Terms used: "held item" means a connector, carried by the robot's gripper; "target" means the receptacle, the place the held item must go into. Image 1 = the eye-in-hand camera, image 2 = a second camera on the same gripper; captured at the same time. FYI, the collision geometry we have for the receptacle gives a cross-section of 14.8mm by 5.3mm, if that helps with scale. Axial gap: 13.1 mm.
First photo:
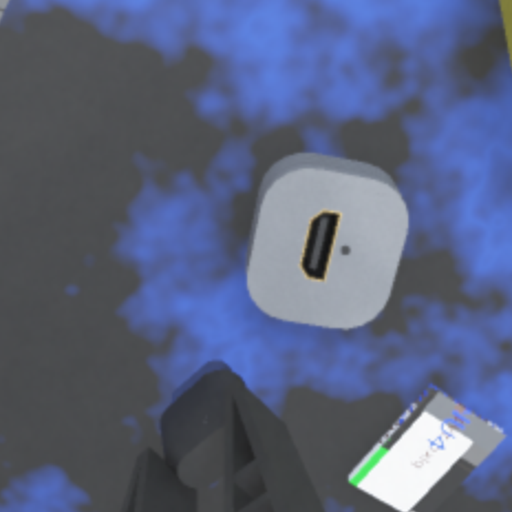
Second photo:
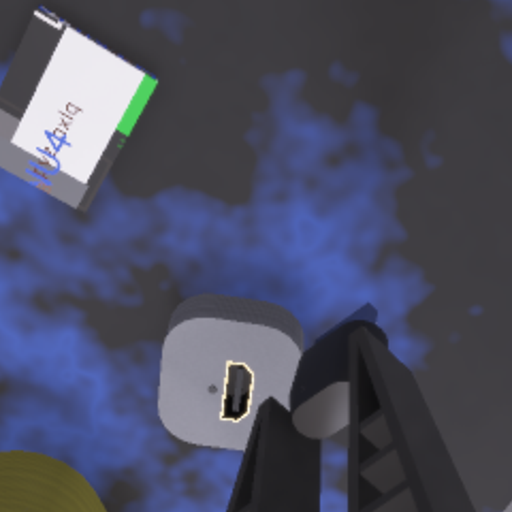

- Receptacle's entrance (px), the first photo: (319, 245)
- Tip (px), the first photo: (197, 382)
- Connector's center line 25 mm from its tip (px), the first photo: (213, 452)
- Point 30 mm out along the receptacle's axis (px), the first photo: (334, 314)
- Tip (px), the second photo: (349, 328)
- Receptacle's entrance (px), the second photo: (237, 392)
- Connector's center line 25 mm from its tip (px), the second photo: (331, 405)
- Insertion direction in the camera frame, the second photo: [-0.02, -0.58, 0.81]
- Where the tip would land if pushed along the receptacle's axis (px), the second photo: (349, 294)
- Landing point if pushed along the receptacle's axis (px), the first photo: (199, 350)
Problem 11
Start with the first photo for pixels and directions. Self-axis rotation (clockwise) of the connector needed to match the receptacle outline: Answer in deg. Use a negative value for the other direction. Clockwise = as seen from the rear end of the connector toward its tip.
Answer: -38
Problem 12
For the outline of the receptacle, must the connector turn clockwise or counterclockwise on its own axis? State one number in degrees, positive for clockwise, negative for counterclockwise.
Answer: -38
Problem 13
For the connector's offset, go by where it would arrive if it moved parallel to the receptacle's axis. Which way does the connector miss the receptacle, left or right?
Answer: left
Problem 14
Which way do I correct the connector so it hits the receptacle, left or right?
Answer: right
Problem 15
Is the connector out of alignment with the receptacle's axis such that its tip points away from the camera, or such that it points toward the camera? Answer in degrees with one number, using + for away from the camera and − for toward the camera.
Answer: 1
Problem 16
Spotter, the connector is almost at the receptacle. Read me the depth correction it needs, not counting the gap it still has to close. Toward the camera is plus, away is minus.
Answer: +22.1 mm
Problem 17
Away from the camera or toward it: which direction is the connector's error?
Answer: Away from the camera.
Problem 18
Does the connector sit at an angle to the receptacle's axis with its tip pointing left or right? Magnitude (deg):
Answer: Left, 8 degrees
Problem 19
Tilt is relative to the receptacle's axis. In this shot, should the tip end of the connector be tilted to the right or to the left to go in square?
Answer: It should be tilted to the right.
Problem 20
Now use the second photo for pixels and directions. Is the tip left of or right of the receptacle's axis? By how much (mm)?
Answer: Right, 21.7 mm
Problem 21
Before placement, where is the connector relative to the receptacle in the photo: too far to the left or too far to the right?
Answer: It's too far to the right.
